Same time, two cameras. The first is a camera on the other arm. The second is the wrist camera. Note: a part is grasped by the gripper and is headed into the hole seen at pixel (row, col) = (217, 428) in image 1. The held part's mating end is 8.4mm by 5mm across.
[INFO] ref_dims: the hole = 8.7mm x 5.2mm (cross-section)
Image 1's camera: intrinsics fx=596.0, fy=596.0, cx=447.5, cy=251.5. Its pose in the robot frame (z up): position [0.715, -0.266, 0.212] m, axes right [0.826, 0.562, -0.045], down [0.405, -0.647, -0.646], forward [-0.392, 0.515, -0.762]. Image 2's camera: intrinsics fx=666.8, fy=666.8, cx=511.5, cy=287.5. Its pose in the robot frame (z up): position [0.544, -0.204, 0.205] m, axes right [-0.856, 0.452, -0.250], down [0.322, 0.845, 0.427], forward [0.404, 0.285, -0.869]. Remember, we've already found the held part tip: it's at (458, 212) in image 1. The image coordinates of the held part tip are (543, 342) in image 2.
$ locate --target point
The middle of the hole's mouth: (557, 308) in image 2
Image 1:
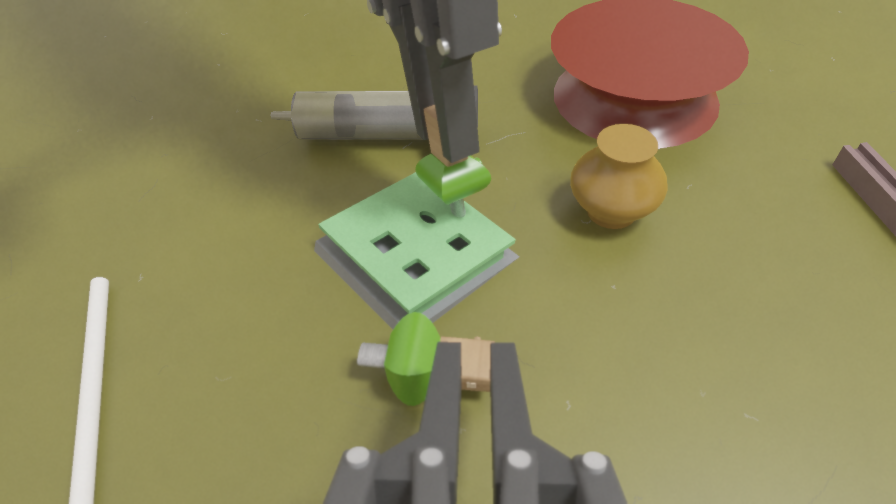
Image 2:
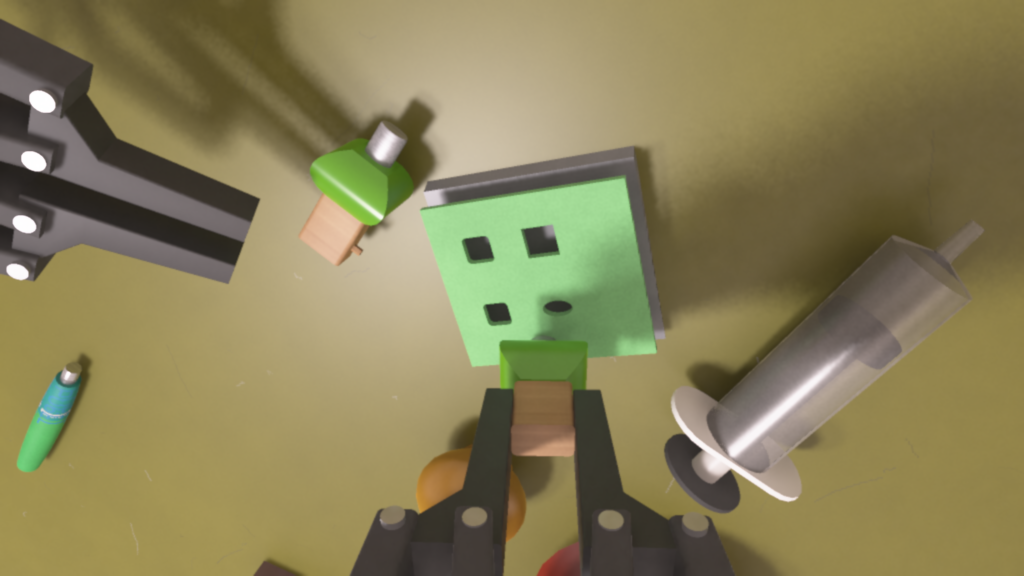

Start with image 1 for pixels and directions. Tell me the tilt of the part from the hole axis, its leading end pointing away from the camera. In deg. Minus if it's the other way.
-8
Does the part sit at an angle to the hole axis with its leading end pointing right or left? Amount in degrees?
Right, 9°
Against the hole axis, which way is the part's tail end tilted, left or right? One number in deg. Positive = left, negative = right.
9
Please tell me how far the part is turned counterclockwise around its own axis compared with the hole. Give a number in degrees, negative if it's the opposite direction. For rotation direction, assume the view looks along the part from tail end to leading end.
-13
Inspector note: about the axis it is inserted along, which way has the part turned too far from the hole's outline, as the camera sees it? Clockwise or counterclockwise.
clockwise
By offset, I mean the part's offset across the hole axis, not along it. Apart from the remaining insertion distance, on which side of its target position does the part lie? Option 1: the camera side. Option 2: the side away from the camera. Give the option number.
2
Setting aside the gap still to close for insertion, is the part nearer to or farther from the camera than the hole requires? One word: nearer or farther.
farther
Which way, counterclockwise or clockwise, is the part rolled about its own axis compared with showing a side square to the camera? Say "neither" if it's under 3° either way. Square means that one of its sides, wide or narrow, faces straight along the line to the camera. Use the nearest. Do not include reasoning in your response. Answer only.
Counterclockwise
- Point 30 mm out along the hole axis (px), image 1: (427, 156)
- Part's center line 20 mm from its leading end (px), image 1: (451, 169)
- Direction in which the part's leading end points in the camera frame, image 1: [0.14, 0.77, 0.62]
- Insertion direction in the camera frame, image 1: [-0.02, 0.69, 0.73]
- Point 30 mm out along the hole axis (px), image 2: (536, 373)
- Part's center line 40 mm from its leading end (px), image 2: (542, 430)
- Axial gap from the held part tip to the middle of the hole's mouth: 1 mm
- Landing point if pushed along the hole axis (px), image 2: (544, 340)
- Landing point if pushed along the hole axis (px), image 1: (458, 214)
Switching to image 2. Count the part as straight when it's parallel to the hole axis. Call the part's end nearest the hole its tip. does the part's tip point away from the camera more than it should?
yes
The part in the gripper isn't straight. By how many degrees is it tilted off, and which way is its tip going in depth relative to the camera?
7°, tip away from the camera
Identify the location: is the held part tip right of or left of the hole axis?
Left
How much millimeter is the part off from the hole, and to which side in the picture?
1 mm to the left
